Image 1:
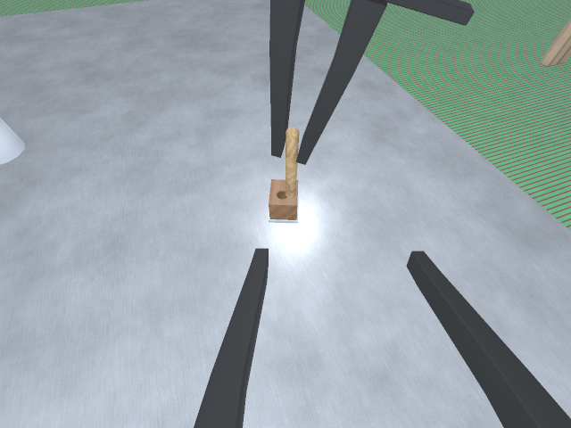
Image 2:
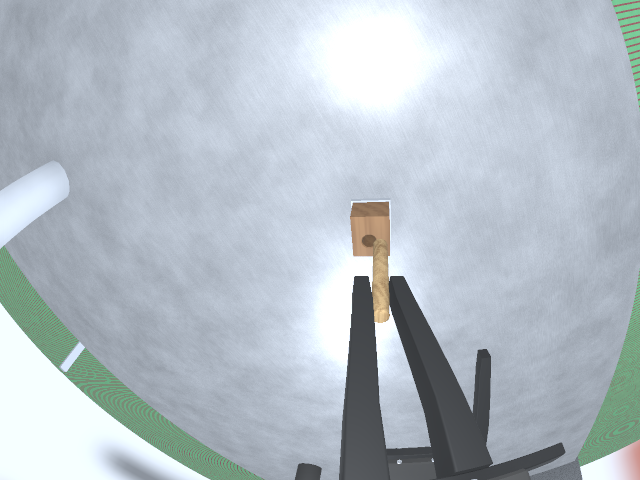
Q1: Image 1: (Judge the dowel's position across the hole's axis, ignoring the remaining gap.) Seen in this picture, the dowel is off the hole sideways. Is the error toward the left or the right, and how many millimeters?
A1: Toward the right, 8.0 mm

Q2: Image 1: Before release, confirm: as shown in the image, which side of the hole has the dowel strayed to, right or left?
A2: Right

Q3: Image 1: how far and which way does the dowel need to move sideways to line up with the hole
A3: 8.0 mm left

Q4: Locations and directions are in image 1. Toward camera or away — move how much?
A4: 1.8 mm away from the camera.

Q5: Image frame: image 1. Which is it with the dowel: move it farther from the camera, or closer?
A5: Move it farther from the camera, 1.8 mm.
